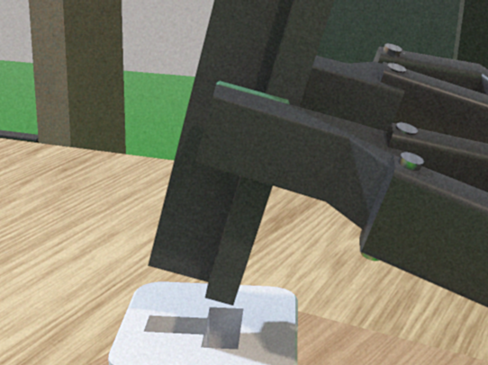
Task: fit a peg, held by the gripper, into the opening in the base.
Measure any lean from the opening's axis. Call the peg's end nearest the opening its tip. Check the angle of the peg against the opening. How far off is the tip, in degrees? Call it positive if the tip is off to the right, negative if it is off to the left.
-13°
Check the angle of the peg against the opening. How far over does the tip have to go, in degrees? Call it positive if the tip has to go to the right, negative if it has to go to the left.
+13°
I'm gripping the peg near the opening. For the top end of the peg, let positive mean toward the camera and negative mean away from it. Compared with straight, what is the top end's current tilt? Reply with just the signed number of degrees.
11
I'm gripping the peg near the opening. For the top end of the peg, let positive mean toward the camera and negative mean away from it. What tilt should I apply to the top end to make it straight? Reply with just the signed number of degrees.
-11
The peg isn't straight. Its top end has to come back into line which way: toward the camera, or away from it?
away
